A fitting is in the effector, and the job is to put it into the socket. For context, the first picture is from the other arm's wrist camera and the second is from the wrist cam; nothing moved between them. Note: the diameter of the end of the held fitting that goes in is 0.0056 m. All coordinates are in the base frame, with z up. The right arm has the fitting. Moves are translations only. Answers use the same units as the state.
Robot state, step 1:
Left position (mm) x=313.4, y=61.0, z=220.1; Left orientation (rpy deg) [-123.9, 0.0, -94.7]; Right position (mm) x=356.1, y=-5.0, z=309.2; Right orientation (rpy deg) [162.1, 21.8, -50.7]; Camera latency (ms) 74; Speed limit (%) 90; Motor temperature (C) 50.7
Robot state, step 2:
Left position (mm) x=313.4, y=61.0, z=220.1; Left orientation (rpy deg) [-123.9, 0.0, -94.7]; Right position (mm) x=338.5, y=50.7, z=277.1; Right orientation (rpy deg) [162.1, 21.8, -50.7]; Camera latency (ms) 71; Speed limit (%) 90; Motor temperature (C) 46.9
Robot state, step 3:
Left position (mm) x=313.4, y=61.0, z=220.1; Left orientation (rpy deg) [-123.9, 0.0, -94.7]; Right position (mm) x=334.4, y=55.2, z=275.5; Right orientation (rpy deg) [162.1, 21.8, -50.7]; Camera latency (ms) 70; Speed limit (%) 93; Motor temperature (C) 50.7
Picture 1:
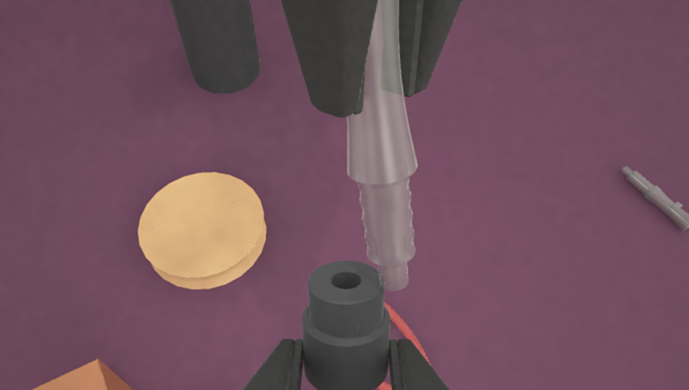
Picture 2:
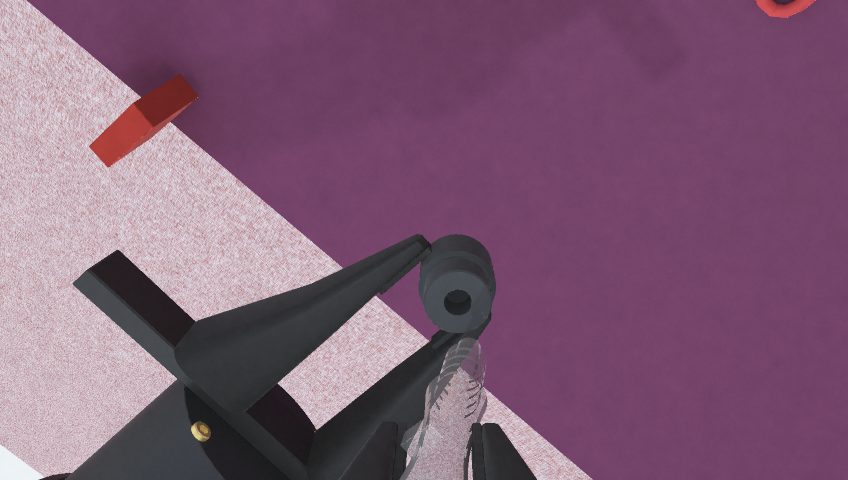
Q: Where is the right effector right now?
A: x=334.4, y=55.2, z=275.5

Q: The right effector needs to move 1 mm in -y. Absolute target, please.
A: x=334.4, y=54.2, z=275.5
